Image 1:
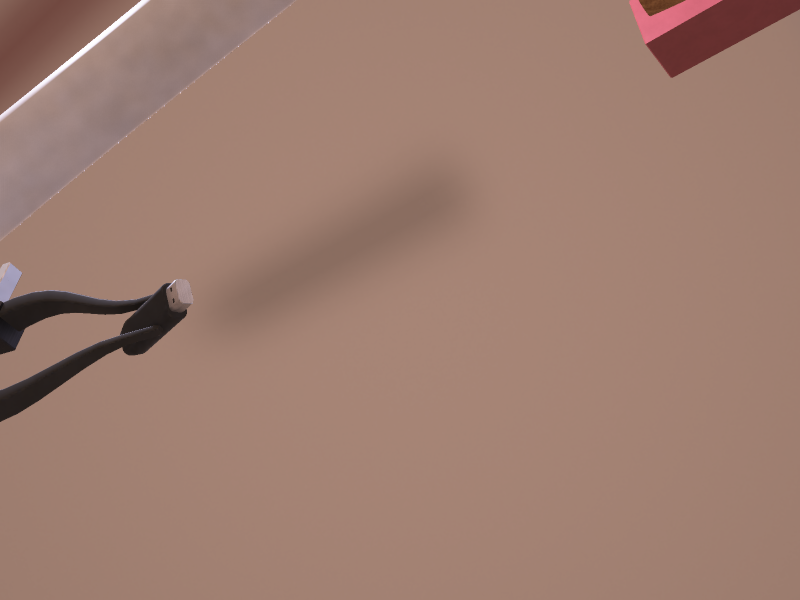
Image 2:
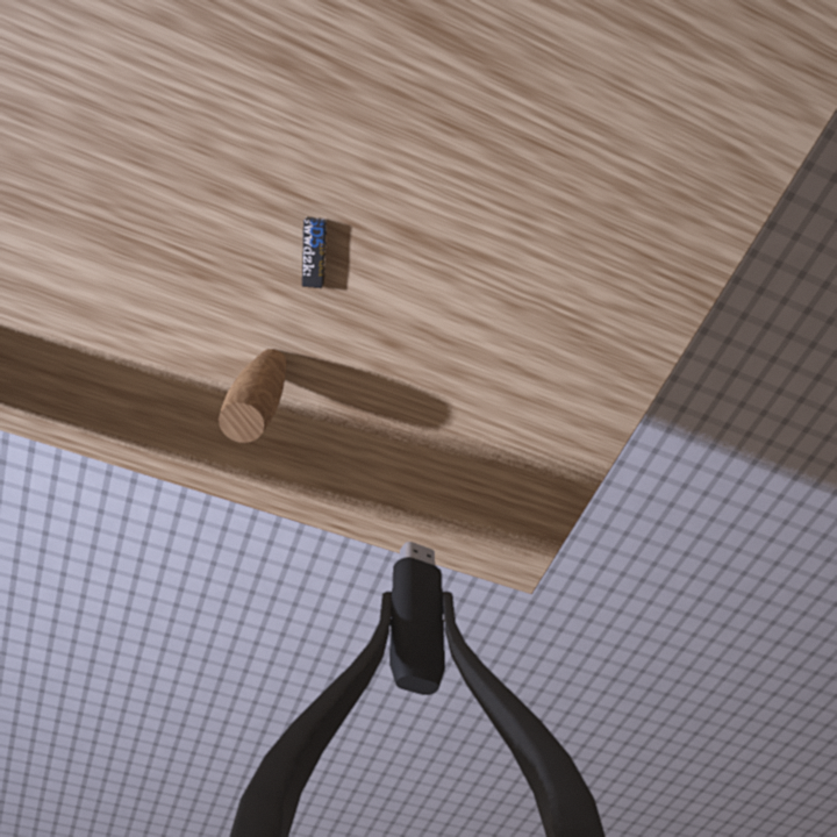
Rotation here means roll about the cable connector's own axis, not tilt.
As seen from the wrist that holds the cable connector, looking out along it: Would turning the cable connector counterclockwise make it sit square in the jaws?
Yes
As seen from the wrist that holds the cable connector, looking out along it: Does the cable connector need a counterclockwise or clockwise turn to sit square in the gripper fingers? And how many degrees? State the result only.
Counterclockwise, 28°
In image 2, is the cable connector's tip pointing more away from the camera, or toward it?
Away
